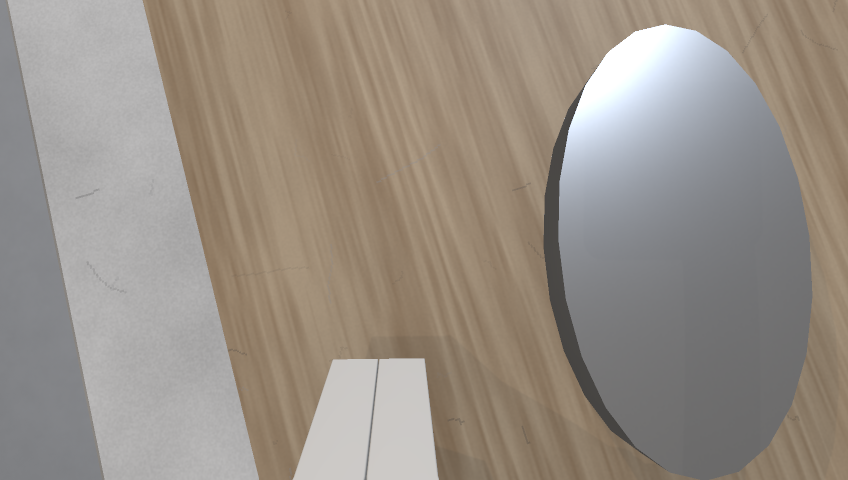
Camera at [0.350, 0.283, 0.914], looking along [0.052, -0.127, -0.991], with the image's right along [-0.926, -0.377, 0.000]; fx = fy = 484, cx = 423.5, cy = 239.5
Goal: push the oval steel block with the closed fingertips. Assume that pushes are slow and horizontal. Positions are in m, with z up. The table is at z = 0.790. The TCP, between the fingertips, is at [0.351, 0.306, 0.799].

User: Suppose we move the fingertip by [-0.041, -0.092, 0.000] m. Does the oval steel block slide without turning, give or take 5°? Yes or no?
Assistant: No

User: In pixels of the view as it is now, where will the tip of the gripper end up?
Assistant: [677, 109]

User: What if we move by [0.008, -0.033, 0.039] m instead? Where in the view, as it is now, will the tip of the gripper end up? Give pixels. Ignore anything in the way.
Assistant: [392, 225]

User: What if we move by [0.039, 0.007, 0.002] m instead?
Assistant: [211, 363]
